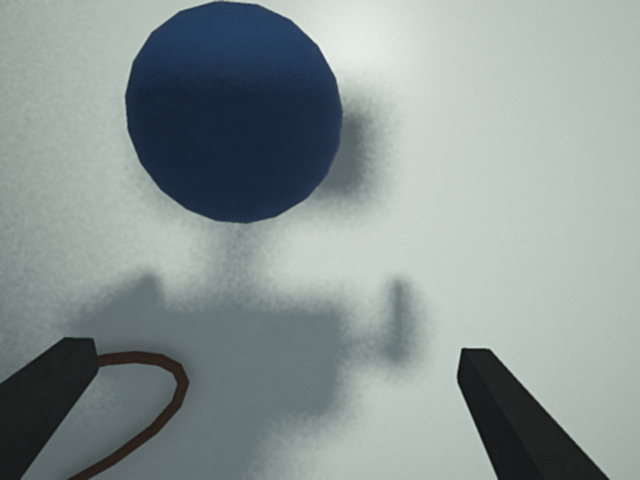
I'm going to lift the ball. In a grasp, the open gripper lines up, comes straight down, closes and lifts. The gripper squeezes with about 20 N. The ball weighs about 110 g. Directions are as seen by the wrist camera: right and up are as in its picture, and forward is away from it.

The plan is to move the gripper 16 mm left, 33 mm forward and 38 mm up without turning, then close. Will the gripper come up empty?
Yes.
